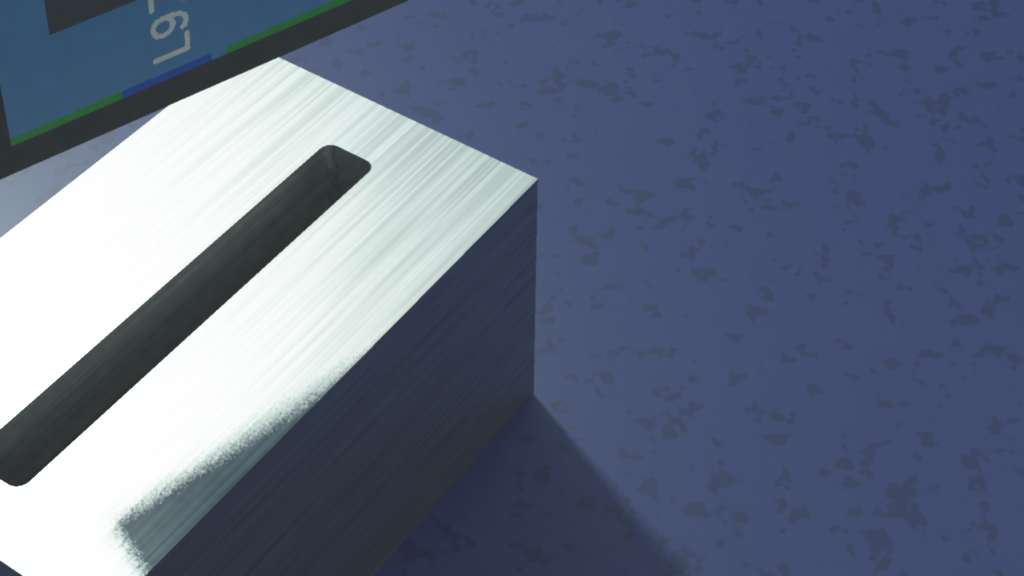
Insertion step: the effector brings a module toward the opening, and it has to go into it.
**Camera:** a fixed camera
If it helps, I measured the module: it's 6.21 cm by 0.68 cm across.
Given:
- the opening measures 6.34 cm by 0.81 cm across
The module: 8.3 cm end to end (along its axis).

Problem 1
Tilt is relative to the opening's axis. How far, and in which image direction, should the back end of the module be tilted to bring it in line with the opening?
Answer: 4.8° to the left

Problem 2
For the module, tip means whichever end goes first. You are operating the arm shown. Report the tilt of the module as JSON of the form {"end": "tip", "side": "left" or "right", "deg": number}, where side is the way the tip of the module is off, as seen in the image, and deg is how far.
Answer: {"end": "tip", "side": "left", "deg": 4.8}

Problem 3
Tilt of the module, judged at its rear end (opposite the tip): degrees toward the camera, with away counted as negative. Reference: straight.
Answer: 5.8°

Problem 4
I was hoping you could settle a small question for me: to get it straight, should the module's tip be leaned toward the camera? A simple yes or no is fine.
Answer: Yes

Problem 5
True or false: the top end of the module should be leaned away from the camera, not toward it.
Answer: True

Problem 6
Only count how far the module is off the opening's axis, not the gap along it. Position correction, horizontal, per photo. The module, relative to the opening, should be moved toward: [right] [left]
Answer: Left

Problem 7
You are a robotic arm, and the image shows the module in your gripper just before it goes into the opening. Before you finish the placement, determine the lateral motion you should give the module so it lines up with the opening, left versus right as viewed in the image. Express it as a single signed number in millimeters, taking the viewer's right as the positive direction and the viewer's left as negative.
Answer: -9.3 mm

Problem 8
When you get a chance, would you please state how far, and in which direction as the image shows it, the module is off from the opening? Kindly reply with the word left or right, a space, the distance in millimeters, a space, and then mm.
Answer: right 9.3 mm

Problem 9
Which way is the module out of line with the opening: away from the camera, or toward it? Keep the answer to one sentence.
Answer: It is out of line away from the camera.

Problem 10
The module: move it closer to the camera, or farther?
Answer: Closer

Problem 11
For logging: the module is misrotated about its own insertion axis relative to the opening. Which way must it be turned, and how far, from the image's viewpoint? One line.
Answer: counterclockwise 16.8 degrees

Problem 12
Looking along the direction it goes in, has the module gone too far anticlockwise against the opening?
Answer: No
